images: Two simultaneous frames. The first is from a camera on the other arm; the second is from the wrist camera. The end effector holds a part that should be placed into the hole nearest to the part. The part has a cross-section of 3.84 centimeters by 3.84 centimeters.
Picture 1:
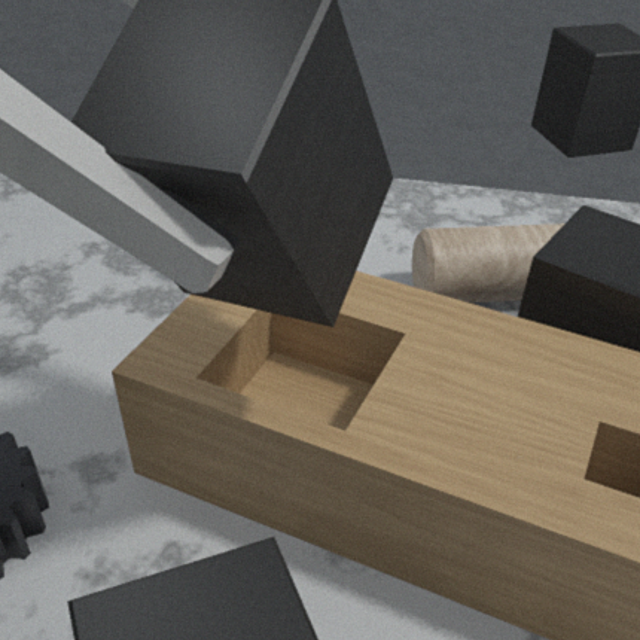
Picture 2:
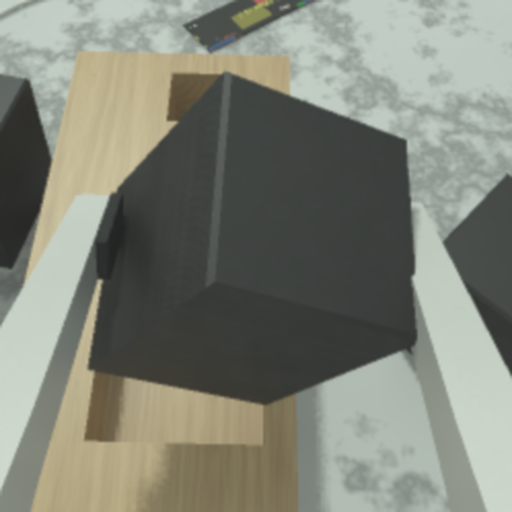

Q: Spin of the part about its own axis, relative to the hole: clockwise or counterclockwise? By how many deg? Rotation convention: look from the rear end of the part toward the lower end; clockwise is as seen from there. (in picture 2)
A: 0.0°
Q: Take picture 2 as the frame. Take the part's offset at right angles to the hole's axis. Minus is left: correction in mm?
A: -2.9 mm
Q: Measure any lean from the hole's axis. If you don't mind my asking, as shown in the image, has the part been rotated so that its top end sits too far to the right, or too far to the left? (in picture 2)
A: Its top end sits 27.0° too far to the right.
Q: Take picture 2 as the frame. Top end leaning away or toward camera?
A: toward
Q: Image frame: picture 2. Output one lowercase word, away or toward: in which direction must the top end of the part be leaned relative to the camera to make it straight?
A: away
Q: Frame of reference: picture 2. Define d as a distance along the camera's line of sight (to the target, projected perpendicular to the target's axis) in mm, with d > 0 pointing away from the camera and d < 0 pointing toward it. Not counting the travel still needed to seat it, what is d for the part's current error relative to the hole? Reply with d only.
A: -3.5
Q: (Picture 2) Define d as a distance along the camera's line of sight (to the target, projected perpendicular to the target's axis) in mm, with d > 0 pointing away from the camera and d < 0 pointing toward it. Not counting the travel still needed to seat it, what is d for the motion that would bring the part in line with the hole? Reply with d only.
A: 3.5
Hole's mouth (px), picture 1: (305, 354)
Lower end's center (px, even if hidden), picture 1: (288, 238)
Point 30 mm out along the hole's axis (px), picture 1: (306, 258)
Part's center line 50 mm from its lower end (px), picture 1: (192, 72)
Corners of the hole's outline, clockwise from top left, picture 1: (272, 292), (405, 333), (345, 431), (195, 378)
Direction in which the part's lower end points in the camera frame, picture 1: [0.26, 0.36, 0.89]
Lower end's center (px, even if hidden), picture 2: (188, 295)
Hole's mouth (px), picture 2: (181, 356)
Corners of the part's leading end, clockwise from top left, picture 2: (118, 194), (267, 237), (260, 401), (90, 367)
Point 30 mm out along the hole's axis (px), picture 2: (174, 297)
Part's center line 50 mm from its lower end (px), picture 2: (321, 202)
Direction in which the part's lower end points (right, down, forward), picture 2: [-0.50, 0.47, 0.73]
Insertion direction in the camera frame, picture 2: [-0.02, 0.66, 0.75]
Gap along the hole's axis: 36.4 mm
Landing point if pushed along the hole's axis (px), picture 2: (194, 368)
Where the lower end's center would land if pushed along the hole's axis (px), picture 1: (289, 359)
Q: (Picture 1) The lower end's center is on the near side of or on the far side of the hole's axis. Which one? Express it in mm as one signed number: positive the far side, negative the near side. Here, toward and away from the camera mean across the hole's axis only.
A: -1.8
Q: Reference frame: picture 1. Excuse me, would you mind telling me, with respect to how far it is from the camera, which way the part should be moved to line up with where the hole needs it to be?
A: Farther from the camera
